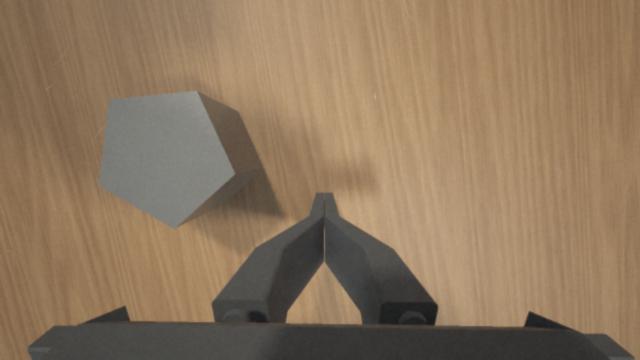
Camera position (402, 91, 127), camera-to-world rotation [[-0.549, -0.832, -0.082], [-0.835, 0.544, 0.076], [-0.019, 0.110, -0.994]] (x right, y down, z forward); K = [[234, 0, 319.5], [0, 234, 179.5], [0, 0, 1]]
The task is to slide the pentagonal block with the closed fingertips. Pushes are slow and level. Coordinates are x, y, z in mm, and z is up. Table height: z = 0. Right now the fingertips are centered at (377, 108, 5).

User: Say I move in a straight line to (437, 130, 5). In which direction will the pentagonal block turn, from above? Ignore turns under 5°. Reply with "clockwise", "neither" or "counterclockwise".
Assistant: counterclockwise
